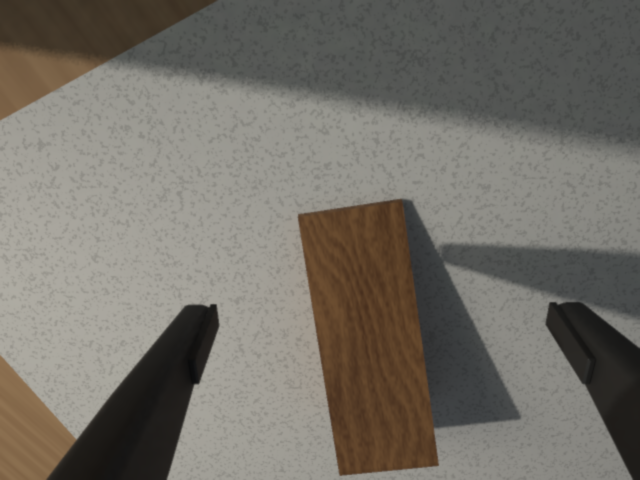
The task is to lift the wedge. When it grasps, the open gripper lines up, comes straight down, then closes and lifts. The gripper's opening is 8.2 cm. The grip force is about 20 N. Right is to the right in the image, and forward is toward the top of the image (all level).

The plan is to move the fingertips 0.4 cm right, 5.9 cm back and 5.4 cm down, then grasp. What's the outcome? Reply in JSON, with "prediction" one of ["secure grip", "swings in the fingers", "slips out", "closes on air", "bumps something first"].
{"prediction": "secure grip"}

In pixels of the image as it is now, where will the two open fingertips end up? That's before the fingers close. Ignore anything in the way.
(268, 364) and (477, 363)

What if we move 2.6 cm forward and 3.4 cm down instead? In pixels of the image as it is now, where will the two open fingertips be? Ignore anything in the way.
(234, 175) and (520, 170)

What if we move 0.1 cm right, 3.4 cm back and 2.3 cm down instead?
(244, 363) and (503, 363)
